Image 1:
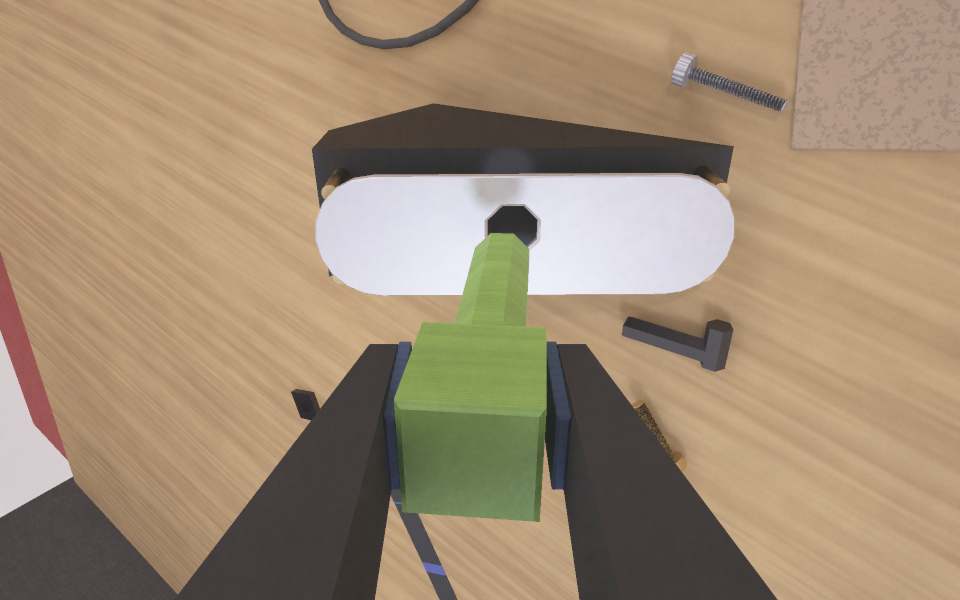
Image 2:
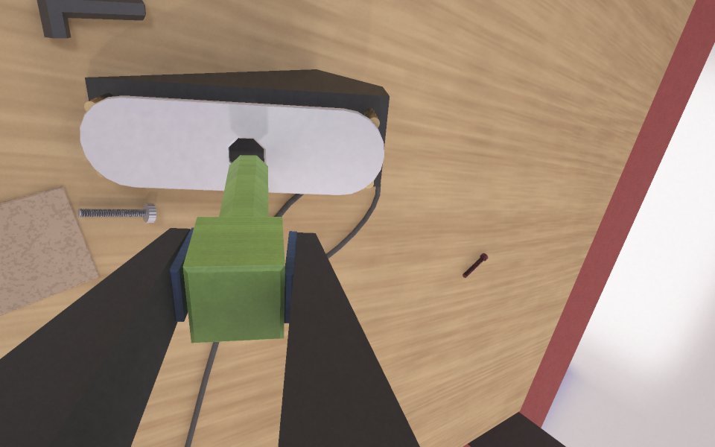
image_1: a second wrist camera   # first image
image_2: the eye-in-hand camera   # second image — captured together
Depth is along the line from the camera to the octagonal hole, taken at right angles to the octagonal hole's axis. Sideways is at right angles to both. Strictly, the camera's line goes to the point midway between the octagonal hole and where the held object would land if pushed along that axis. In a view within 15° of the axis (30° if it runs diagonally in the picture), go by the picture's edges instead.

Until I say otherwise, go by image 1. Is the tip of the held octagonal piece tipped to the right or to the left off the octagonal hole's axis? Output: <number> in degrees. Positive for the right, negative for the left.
+5
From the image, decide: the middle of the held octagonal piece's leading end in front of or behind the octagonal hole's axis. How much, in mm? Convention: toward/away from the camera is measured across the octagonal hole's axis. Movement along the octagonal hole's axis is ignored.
in front, 0.5 mm
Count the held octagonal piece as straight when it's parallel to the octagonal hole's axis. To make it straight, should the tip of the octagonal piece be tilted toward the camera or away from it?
The tip should be tilted 3° toward the camera.
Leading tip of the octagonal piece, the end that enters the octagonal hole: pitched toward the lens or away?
Away
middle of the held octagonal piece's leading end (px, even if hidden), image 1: (502, 257)
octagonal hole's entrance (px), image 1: (512, 230)
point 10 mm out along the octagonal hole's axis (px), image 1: (514, 244)
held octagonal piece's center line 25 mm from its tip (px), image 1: (495, 298)
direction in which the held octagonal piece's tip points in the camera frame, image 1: [0.09, -0.44, 0.89]
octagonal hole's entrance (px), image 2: (246, 156)
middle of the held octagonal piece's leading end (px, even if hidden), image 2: (249, 172)
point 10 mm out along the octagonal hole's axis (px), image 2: (242, 163)
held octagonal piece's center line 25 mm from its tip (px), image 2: (246, 200)
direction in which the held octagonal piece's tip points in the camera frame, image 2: [-0.17, -0.48, 0.86]
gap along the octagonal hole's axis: 18.8 mm
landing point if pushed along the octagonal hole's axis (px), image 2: (255, 156)
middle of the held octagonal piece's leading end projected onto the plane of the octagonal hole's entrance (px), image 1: (500, 230)
